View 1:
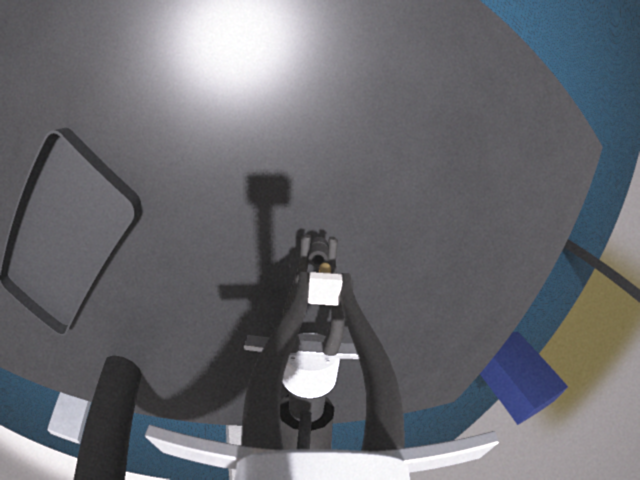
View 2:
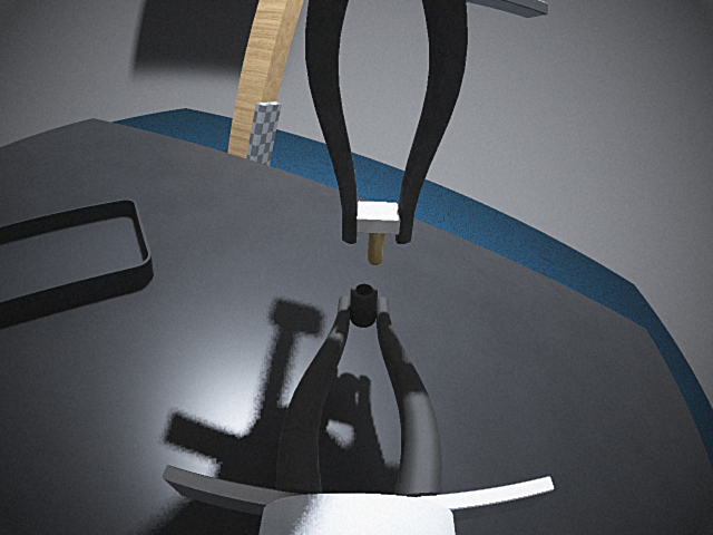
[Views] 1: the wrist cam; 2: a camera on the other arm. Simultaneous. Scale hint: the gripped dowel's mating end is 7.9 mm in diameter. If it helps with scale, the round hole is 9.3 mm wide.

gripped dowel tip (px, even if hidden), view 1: x=325, y=265
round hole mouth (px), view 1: x=318, y=259
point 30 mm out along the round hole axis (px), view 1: x=316, y=284
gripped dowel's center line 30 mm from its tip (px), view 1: x=324, y=291
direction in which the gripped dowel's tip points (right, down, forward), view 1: [0.02, -0.47, 0.88]
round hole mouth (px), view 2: x=364, y=289
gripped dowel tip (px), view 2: x=374, y=263
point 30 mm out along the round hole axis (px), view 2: x=366, y=242
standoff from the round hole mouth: 13.8 mm
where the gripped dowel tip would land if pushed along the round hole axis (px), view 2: x=373, y=284
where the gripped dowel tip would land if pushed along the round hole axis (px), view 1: x=325, y=255

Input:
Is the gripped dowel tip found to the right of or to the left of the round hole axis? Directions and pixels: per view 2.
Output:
right

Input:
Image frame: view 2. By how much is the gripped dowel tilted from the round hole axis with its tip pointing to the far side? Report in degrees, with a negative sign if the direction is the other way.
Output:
-2

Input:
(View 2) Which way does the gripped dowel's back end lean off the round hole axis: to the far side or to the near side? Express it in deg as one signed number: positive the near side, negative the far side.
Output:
-2

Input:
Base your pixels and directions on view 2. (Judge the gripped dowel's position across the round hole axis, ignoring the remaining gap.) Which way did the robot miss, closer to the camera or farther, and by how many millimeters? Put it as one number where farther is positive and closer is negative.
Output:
+4.8 mm

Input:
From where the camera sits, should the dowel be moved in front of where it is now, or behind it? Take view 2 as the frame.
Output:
in front
